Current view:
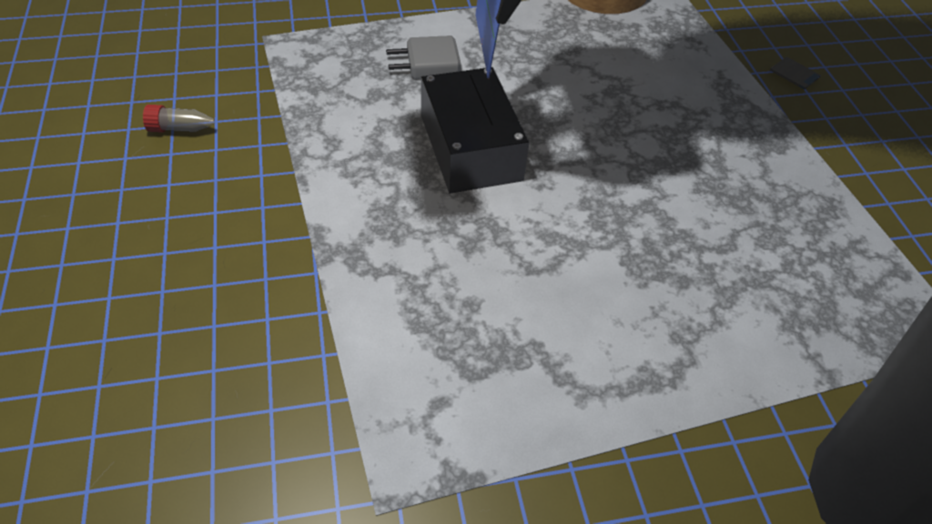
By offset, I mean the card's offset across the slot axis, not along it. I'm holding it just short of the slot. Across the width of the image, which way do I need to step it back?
To the right.
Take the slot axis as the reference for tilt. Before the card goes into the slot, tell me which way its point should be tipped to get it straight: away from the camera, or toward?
Toward
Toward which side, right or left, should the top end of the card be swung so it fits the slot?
left
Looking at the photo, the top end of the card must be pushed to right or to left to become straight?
left
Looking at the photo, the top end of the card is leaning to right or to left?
right
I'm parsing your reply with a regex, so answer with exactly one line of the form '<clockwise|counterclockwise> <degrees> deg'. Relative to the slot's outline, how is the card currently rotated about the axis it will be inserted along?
clockwise 7 deg
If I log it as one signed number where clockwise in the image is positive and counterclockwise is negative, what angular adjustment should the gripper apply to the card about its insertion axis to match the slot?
-7°
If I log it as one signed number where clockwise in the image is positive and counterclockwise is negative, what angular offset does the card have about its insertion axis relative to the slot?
7°
